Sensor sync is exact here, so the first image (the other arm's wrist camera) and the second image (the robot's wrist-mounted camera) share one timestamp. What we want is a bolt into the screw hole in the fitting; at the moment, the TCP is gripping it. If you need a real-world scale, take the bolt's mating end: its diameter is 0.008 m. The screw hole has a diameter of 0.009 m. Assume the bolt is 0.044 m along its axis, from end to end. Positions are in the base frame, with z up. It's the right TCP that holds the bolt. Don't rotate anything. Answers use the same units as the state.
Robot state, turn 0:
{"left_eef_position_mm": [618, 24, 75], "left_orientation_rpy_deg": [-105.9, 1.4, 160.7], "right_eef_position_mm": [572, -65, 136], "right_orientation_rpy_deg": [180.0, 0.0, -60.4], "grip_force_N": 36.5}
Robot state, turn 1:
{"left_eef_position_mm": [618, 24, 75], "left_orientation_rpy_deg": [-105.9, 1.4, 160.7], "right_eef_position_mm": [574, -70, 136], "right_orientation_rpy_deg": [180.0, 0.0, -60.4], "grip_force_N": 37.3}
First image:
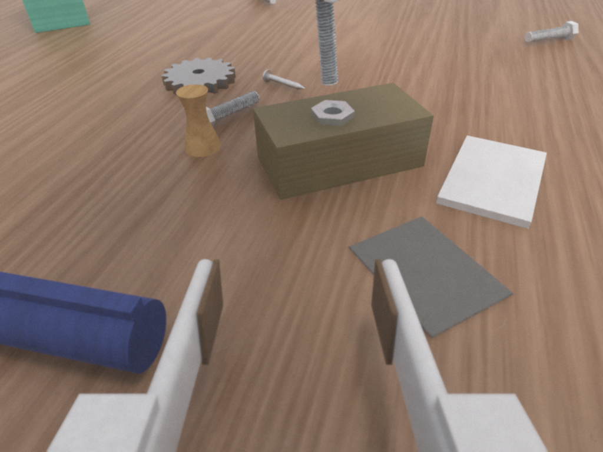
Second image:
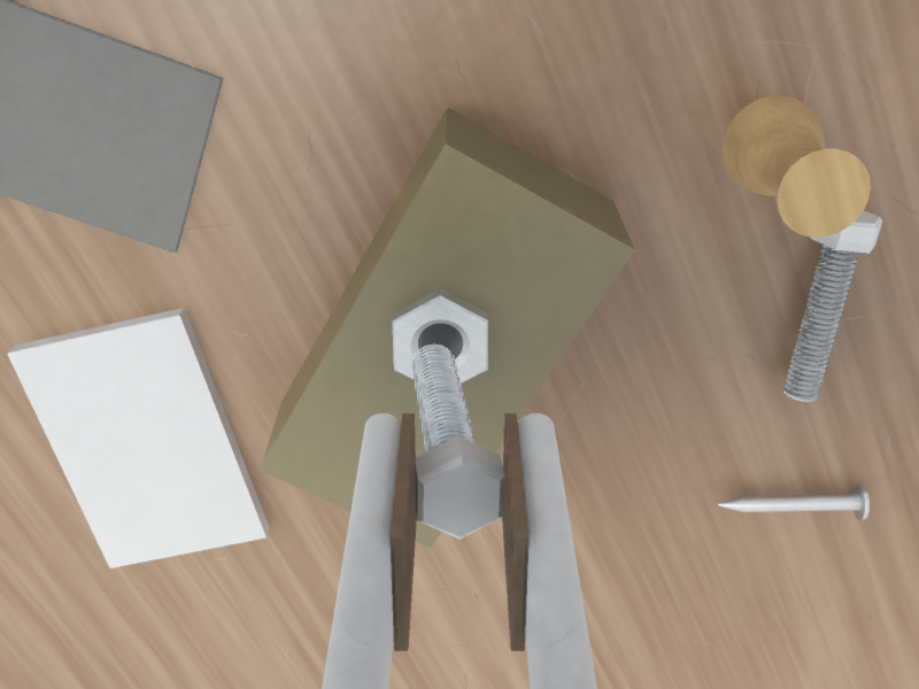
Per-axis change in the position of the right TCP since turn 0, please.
[2, -5, 0]
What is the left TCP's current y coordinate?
24
